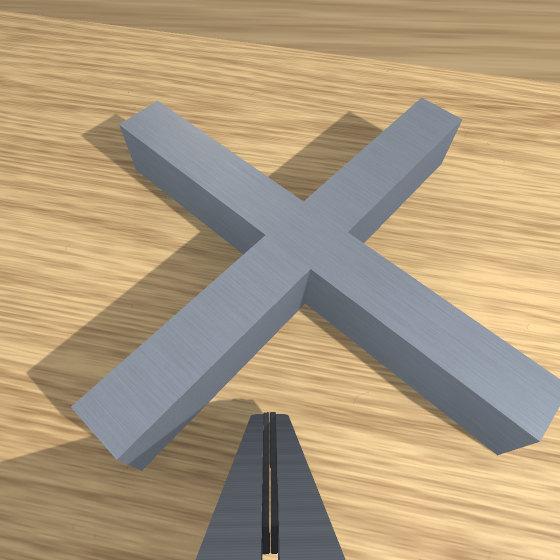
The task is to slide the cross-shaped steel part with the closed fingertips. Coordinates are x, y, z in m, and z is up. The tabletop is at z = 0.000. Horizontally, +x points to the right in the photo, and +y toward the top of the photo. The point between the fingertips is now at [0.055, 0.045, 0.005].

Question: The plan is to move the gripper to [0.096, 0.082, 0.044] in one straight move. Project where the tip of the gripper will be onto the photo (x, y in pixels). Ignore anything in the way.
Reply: [427, 245]

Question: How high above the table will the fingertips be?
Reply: 0.044 m

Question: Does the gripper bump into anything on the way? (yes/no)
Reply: no
